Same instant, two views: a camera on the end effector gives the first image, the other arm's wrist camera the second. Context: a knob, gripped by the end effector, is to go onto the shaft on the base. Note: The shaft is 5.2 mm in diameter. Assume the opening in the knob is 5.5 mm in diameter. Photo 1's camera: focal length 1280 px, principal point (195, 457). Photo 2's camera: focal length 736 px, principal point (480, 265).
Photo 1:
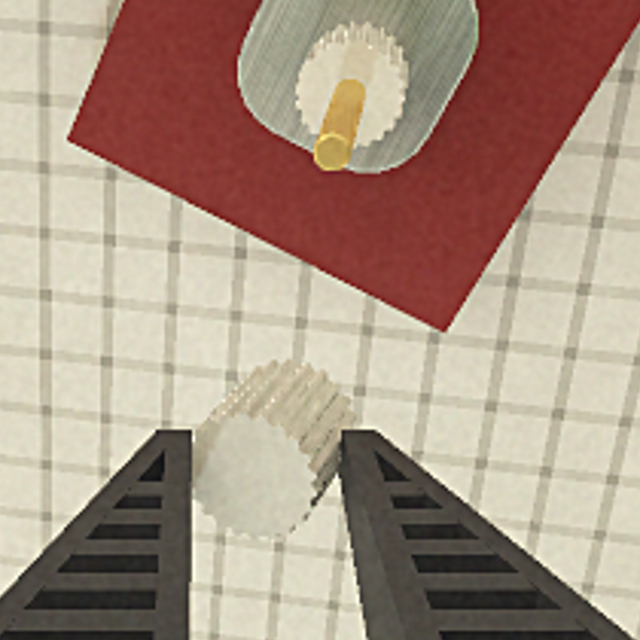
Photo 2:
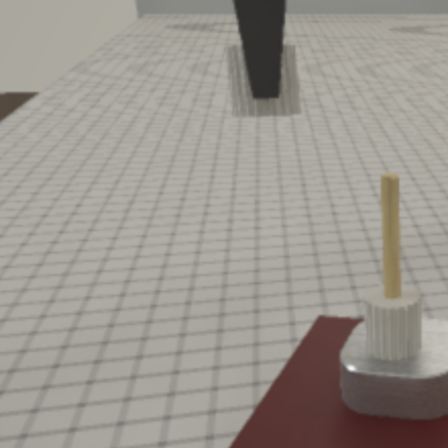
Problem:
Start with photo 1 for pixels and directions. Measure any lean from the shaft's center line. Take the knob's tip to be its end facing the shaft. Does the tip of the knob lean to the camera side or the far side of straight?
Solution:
It leans to the camera side, by 3°.

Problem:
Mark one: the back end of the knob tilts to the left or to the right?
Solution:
left

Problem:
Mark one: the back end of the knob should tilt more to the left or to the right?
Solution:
right

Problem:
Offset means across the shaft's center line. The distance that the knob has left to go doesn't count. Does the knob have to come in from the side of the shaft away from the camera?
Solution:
Yes

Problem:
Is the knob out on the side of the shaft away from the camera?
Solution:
Yes
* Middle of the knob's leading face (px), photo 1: (294, 419)
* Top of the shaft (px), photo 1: (331, 153)
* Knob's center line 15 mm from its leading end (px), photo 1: (256, 468)
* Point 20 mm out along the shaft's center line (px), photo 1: (319, 193)
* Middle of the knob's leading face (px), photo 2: (267, 116)
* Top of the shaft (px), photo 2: (389, 175)
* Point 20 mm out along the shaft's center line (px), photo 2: (387, 104)
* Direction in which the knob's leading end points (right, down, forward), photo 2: [0.05, 0.98, 0.21]
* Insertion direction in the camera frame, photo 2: [-0.03, 0.91, 0.41]
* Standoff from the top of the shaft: 17.7 mm
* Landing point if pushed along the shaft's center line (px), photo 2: (273, 180)
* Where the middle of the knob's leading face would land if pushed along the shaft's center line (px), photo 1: (306, 368)

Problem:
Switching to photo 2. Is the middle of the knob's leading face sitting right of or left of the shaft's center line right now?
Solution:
Left
